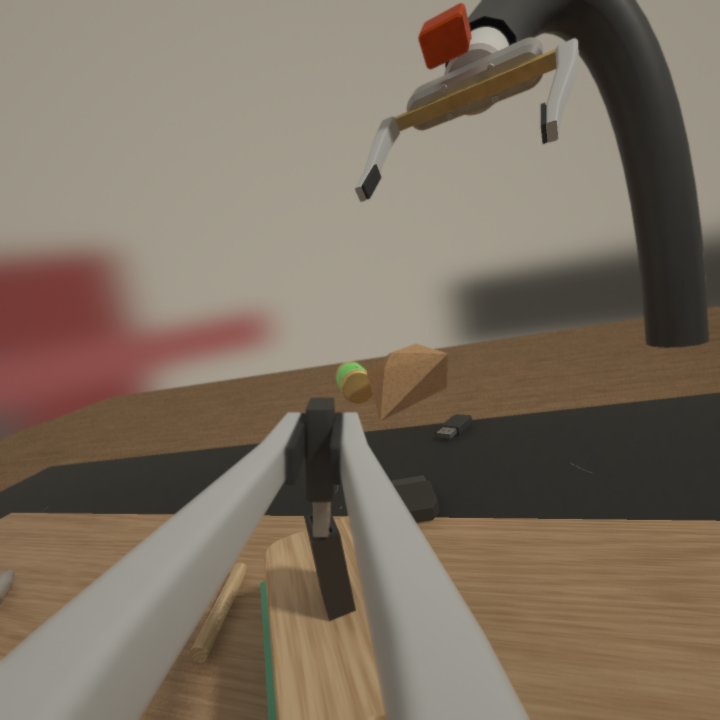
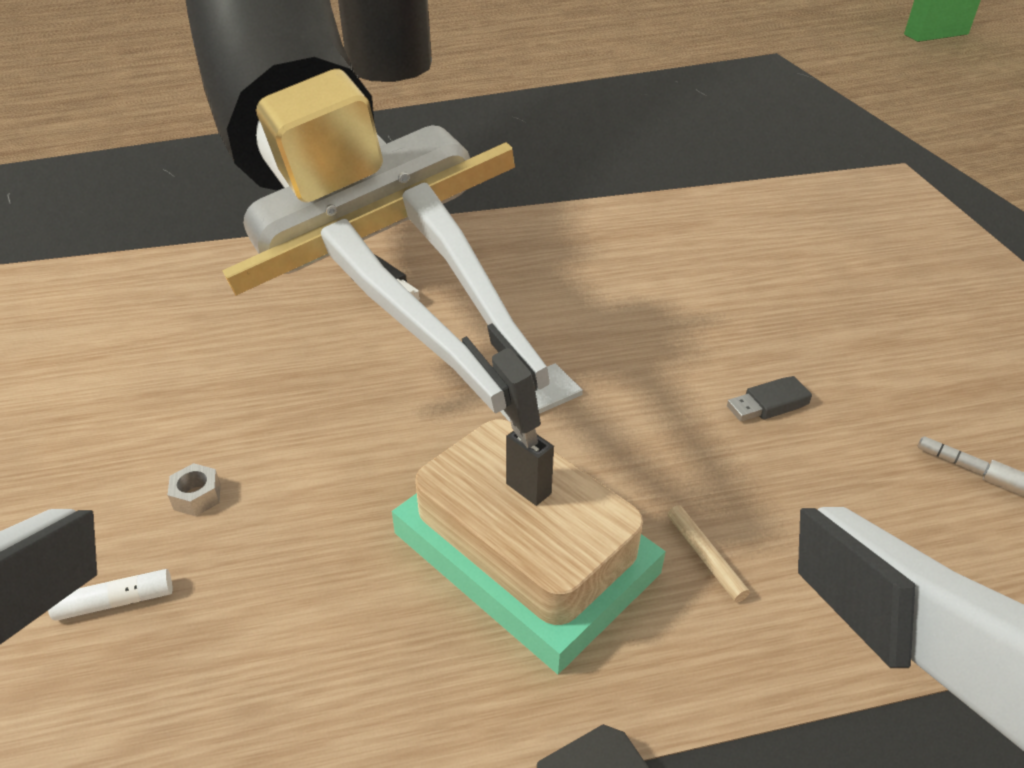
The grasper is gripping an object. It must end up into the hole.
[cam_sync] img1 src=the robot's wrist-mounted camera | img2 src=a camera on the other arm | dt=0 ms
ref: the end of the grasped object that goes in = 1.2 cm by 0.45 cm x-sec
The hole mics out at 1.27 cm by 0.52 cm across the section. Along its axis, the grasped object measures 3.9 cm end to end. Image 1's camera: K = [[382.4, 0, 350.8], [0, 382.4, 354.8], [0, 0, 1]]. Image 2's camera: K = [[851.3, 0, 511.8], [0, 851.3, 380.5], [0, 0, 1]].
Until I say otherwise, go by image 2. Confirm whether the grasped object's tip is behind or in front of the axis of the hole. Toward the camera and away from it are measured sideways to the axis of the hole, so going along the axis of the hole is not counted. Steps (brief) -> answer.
Image 2: tip at (524, 435), hole at (530, 440)
Image 1: tip at (322, 526), hole at (320, 523)
Let g be the gap along the axis, d the offset away from image 2's camera, and s the offset to the right in image 2
s ≈ -2.0 mm
In image 2 it looks 1.7 mm out along the axis: 0.7 g + 0.72 d = 1.7
In image 1 it looks -0.7 mm out along the axis: 0.85 g - 0.38 d + 0.36 s = -0.7
Solving: g = 0.8 mm, d = 1.6 mm
So: behind
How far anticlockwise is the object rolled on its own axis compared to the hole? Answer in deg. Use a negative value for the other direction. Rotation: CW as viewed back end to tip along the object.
-16
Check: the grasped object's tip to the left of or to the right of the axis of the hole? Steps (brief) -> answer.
Tip at (524, 435), hole at (530, 440)
Gap along the axis ≈ 0.7 mm
Pushed straight in, it lands at (524, 437)
Its miss has a component of 5.3 px to the left
Scale that way ≈ 2.71 px/mm
Offset = 5.3 / 2.71 = 2.0 mm
So: left
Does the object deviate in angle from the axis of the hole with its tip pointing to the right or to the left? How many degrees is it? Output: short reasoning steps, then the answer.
Tip at (524, 435)
30 mm back along its center line: (514, 383)
If it were straight, that would be at (526, 374)
The difference has a component of 11.2 px to the left
At about 2.9 px/mm, that's 11.2 / 2.9 = 3.9 mm
Its back end leans asin(3.9 / 30) = 7° that way, so its tip points to the right
So: 7° right
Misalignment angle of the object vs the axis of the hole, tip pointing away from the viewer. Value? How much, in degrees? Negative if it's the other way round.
8
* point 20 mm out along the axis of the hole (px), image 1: (308, 465)
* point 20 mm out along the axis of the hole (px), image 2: (531, 401)
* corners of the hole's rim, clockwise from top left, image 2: (512, 435), (522, 428), (547, 445), (537, 453)
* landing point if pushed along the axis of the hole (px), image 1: (322, 528)
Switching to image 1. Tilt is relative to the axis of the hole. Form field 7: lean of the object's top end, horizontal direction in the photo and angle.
Right, 11°
